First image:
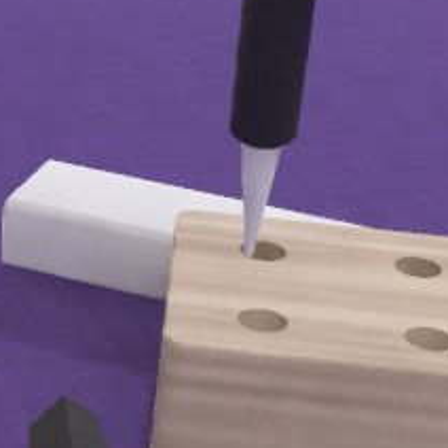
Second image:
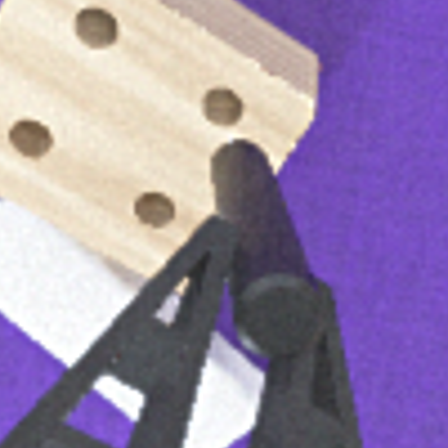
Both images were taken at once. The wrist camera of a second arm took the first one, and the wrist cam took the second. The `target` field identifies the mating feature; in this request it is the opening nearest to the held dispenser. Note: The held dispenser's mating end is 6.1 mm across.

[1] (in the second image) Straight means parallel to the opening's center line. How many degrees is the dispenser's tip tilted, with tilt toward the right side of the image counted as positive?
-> -5°

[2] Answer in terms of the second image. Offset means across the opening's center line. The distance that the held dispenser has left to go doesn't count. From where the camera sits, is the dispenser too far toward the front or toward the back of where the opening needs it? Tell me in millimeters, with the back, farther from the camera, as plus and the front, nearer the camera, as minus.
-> +1.2 mm

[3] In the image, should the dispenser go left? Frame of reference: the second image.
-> Yes

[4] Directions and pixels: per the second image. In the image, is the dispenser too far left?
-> No

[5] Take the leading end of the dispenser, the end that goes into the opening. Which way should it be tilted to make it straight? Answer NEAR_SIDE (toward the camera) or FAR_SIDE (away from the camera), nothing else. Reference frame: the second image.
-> NEAR_SIDE

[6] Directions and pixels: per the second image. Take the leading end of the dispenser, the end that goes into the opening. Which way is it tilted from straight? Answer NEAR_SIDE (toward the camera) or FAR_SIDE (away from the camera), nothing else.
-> FAR_SIDE
